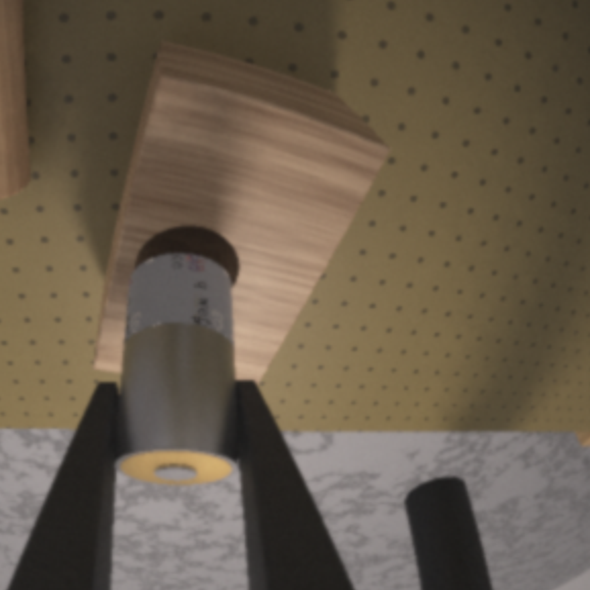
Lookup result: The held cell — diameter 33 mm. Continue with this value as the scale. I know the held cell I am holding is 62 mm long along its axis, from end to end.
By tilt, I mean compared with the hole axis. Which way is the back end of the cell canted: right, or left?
It's canted left.
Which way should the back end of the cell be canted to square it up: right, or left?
It should be canted right.
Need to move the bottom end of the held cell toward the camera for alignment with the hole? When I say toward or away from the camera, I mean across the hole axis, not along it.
Yes
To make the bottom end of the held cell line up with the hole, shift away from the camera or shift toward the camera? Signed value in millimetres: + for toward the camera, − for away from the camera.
3
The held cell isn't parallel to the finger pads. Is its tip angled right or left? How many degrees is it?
Right, 2.2°
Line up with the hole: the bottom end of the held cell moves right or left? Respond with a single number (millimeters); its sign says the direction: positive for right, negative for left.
3
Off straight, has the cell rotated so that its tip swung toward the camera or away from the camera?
Toward the camera
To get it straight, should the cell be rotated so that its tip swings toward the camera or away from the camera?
Away from the camera
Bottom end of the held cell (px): [180, 286]
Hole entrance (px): [187, 270]
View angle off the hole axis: 36.3°
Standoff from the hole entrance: 5 mm
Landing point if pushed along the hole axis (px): [179, 277]
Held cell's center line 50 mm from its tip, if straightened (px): [185, 410]
